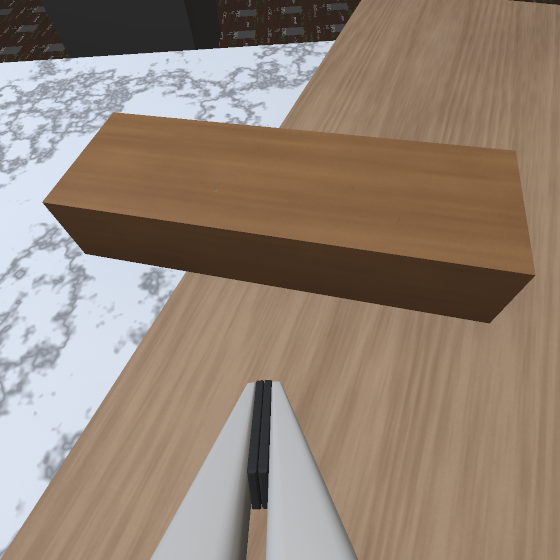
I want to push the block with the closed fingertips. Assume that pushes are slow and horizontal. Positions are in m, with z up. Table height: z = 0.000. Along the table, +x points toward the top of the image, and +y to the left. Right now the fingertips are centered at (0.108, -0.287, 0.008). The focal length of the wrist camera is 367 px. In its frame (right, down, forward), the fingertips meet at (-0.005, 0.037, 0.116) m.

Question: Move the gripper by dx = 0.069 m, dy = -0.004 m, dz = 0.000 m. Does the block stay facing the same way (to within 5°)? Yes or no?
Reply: Yes

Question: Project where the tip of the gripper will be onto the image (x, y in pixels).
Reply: (279, 228)

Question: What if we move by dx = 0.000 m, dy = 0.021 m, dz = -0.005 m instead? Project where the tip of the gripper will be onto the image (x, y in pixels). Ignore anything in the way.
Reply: (204, 401)

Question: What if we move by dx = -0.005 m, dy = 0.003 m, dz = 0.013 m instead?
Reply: (251, 401)
